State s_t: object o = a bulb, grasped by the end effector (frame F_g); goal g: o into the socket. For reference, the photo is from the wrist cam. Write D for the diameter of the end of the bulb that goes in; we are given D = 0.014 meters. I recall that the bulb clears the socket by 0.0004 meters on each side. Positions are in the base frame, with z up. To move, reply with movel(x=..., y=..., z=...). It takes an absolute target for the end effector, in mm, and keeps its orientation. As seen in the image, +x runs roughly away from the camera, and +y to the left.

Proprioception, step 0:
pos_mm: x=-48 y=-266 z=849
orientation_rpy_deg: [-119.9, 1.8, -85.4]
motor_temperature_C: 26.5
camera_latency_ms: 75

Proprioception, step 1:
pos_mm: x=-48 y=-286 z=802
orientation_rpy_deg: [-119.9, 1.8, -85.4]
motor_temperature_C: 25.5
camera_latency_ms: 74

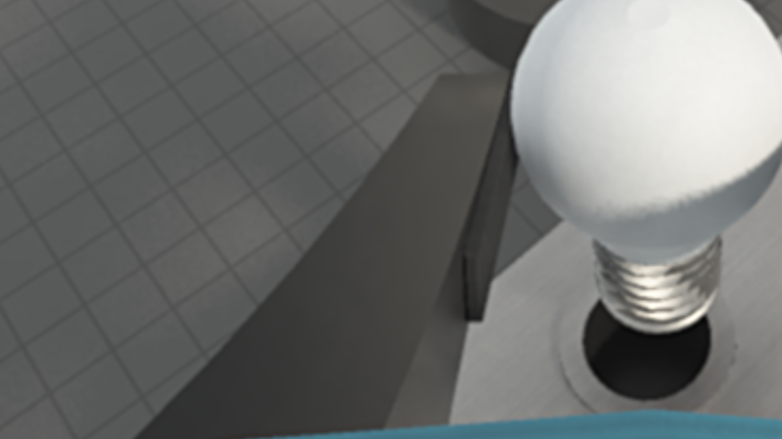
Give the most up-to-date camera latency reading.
74 ms

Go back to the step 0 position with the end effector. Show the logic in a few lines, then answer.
Now at x=-48 y=-286 z=802
Move by x=0 y=20 z=47
x: -48 + 0 = -48
y: -286 + 20 = -266
z: 802 + 47 = 849
Answer: movel(x=-48, y=-266, z=849)

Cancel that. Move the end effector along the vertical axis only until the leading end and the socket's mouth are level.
movel(x=-48, y=-286, z=792)

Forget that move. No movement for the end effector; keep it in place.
movel(x=-48, y=-286, z=802)
